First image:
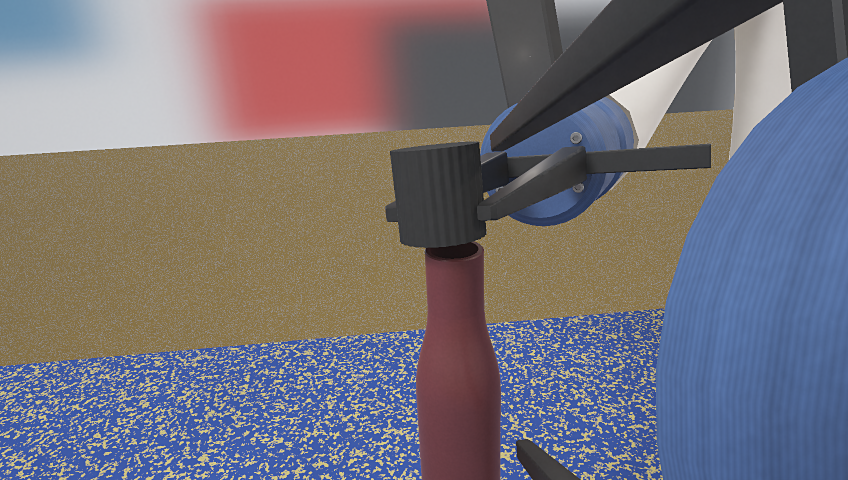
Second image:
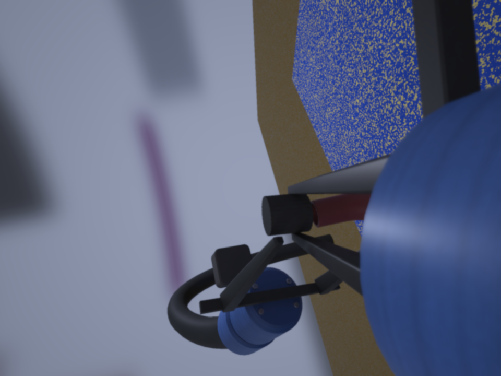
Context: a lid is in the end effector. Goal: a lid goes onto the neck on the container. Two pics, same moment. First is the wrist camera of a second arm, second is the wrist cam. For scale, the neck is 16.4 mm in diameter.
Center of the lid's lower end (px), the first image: (443,236)
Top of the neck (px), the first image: (454,248)
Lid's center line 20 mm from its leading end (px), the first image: (436,162)
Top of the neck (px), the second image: (314,214)
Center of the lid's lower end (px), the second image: (305,212)
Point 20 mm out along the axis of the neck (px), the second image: (281,221)
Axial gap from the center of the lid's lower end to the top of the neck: 4 mm
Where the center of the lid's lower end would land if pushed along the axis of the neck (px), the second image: (312,210)
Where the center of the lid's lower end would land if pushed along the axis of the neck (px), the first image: (443,251)
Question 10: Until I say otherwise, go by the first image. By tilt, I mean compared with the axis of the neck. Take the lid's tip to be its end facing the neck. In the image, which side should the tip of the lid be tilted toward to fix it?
Left
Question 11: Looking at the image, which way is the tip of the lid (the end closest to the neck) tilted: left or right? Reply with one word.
right
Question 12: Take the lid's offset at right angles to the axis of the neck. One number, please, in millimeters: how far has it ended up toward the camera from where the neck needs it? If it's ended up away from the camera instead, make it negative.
+2 mm
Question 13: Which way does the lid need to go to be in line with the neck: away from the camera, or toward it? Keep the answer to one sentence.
It needs to go away from the camera.
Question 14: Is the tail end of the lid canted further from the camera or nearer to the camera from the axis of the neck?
Further
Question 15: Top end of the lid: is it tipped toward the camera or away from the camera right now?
away
